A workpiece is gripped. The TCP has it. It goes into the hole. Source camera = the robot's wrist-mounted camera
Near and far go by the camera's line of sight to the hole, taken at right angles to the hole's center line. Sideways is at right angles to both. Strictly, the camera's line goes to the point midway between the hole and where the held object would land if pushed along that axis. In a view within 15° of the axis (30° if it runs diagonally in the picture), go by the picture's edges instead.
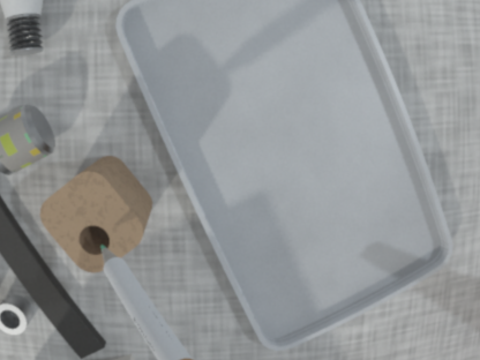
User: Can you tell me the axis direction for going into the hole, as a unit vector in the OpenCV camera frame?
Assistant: [-0.04, 0.06, 1.00]
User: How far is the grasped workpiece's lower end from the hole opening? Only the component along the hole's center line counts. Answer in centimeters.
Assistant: 0.6 cm
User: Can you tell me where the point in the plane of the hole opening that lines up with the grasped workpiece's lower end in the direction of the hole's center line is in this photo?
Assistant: (104, 241)
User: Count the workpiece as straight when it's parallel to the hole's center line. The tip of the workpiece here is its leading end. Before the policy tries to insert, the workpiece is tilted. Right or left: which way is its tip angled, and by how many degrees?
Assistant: Left, 32 degrees
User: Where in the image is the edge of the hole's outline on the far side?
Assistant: (86, 252)
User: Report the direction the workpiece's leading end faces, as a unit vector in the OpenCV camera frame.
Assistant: [-0.50, -0.21, 0.84]
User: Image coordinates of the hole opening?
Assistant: (94, 240)
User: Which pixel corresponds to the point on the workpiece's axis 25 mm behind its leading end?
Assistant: (125, 283)
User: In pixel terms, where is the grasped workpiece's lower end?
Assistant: (101, 245)
